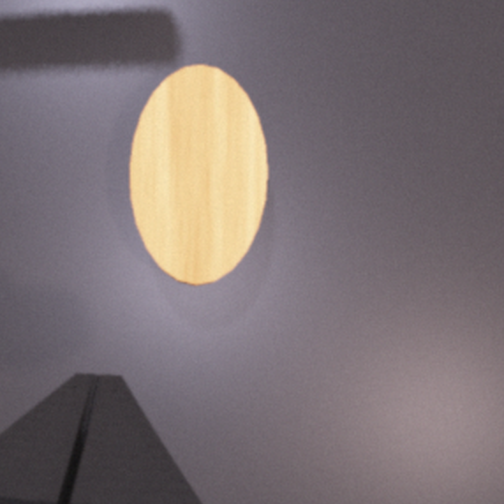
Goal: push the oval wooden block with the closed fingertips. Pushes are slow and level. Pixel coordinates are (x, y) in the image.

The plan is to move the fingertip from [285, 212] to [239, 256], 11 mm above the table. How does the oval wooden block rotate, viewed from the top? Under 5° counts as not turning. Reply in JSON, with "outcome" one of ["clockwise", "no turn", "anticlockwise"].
{"outcome": "clockwise"}
